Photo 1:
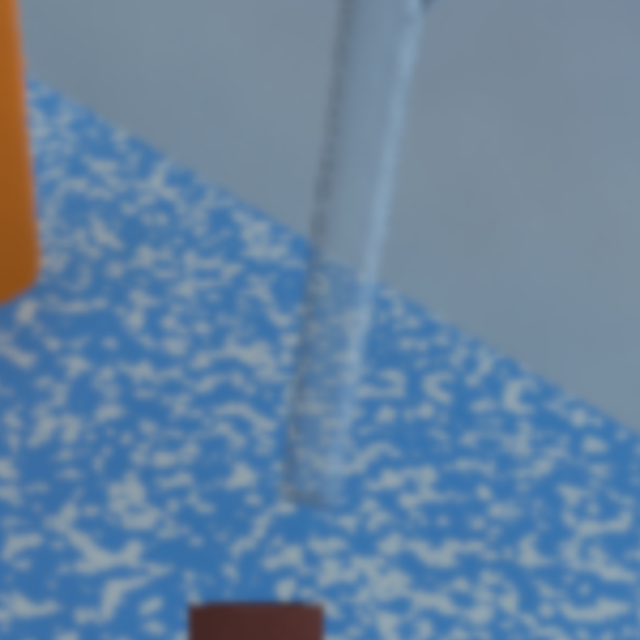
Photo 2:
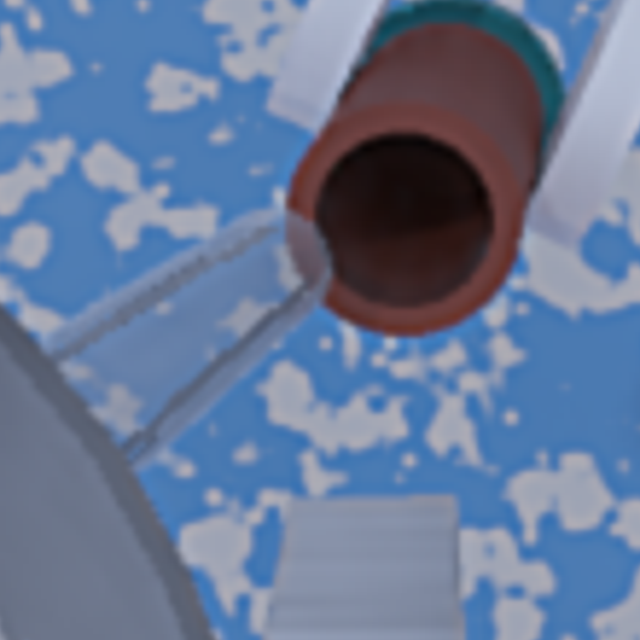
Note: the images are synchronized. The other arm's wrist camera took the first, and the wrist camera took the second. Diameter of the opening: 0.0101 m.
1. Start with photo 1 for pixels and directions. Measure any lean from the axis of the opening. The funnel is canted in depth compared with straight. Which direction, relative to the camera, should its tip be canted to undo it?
Away from the camera
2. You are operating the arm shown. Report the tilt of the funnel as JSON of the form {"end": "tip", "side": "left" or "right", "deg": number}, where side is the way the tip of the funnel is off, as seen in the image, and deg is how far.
{"end": "tip", "side": "left", "deg": 8}
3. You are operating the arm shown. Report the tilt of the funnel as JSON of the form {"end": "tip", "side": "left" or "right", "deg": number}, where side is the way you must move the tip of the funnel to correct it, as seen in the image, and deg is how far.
{"end": "tip", "side": "right", "deg": 8}
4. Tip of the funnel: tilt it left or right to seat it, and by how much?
Right by 8°
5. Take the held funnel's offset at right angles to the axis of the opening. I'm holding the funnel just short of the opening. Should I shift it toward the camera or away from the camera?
I should shift it toward the camera.
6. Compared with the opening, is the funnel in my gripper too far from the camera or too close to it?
It's too far from the camera.
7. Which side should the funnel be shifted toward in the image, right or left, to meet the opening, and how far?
Left, 5.1 mm
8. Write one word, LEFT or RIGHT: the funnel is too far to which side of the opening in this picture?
RIGHT
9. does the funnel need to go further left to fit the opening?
yes
